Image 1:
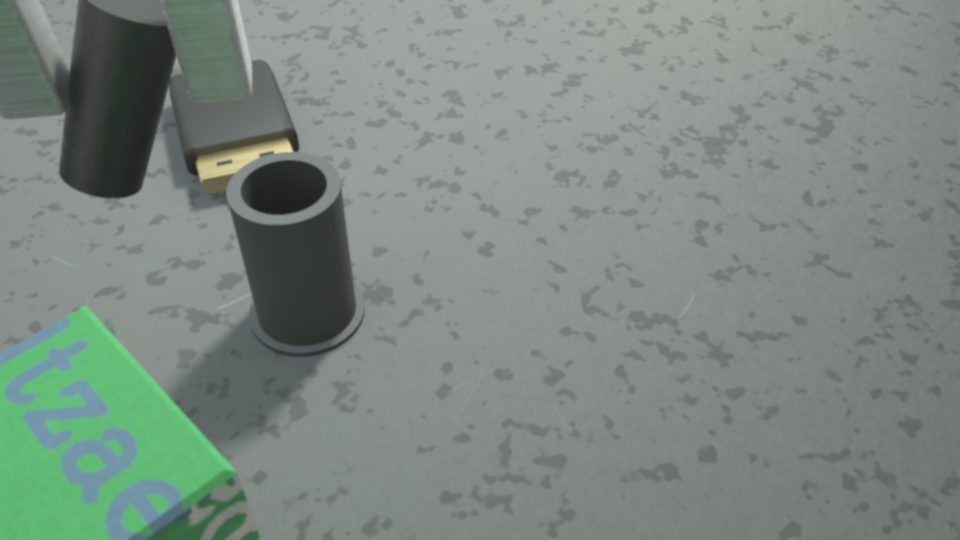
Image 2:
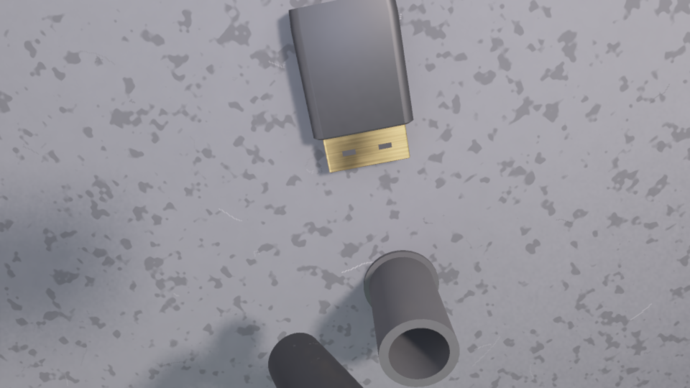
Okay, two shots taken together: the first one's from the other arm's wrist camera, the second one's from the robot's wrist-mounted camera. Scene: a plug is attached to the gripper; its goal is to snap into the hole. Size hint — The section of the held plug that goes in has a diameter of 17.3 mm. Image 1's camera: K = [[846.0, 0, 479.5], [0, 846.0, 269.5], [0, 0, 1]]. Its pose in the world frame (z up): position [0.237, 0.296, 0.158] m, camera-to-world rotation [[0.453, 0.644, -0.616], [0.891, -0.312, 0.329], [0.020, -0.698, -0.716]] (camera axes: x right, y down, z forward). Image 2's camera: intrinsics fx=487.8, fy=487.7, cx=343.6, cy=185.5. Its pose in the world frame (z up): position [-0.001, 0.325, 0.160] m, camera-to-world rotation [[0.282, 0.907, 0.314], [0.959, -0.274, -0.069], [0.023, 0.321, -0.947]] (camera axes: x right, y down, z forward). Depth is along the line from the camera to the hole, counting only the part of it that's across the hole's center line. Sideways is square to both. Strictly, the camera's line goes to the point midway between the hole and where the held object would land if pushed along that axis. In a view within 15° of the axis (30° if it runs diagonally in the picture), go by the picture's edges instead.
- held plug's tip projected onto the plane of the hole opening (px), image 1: (109, 195)
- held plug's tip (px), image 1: (101, 176)
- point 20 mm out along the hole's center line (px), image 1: (269, 108)
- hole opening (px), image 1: (284, 186)
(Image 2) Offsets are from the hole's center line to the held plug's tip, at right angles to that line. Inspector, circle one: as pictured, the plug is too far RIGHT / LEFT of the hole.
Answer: Left
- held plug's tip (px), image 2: (295, 359)
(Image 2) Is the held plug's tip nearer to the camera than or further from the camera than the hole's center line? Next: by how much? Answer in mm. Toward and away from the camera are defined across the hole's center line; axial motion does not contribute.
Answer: 5.5 mm nearer
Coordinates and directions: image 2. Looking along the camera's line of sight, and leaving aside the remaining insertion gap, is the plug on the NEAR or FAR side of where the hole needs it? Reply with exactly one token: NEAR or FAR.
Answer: NEAR
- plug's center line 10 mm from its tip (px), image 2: (307, 377)
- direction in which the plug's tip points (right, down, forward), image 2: [-0.41, -0.14, 0.90]
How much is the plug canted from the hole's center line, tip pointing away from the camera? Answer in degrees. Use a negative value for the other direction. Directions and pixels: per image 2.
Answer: +8
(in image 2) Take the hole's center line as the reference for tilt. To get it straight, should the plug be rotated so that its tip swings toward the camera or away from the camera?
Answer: Toward the camera
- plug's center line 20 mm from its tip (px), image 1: (117, 89)
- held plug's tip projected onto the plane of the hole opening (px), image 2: (296, 347)
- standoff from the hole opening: 5.1 mm
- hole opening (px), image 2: (419, 354)
